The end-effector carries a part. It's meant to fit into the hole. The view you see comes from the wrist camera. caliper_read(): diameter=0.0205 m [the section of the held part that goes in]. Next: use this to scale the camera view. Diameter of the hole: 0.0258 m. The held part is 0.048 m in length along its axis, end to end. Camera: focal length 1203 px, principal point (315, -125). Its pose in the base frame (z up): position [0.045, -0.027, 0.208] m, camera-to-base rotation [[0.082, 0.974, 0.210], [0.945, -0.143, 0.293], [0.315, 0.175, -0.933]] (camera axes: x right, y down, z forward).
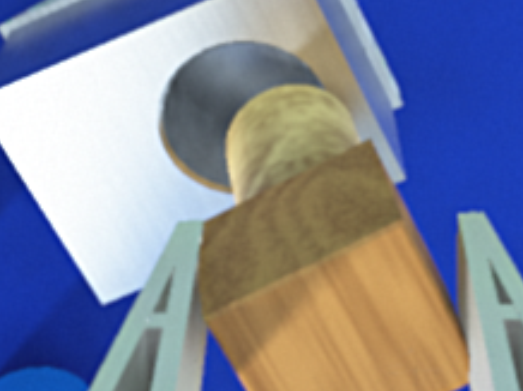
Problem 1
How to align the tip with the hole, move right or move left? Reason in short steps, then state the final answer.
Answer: Tip at (291, 143), hole at (244, 119)
Gap along the axis ≈ 1.4 mm
Pushed straight in, it lands at (291, 138)
Its miss has a component of 47.2 px right
Scale that way ≈ 6.36 px/mm
Offset = 47.2 / 6.36 = 7.4 mm
Answer: Left
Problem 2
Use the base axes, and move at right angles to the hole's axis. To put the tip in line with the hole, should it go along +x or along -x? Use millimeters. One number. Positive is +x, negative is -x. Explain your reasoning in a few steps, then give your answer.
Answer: Move right ≈ -7.4 mm, along [0.10, 0.96, 0.28]
Move farther from the camera ≈ -3.4 mm, along [0.99, -0.06, -0.13]
x: -7.4 × 0.1 + -3.4 × 0.99 = -4.1 mm
Answer: -4.1
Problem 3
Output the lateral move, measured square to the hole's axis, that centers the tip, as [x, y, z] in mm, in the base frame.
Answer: [-4.1, -6.9, -1.6]
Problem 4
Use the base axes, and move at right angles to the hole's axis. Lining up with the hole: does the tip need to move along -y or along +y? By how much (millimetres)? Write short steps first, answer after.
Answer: Move right ≈ -7.4 mm, along [0.10, 0.96, 0.28]
Move farther from the camera ≈ -3.4 mm, along [0.99, -0.06, -0.13]
y: -7.4 × 0.96 + -3.4 × -0.06 = -6.9 mm
Answer: -y, 6.9 mm
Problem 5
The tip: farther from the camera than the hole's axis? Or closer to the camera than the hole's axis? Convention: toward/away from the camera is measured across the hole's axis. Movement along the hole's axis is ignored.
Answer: Farther
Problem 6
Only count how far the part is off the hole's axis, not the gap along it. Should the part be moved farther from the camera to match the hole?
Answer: No
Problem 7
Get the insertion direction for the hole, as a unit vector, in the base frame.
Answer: [-0.11, 0.29, -0.95]
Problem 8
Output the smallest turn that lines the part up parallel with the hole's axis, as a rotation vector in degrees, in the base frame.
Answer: [7, 0, -1]
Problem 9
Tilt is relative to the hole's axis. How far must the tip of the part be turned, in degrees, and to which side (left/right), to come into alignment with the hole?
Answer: 7 degrees, right
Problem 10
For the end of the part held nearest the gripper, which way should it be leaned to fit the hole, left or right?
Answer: left
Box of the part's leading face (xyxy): [226, 85, 355, 200]
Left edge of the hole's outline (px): (161, 119)
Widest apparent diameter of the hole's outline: 164 px
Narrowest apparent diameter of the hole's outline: 144 px
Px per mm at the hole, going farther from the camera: 5.6
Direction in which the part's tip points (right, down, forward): [-0.16, -0.30, 0.94]
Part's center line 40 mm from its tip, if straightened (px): (296, 311)
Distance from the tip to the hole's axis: 8.2 mm
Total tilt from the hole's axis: 7 degrees
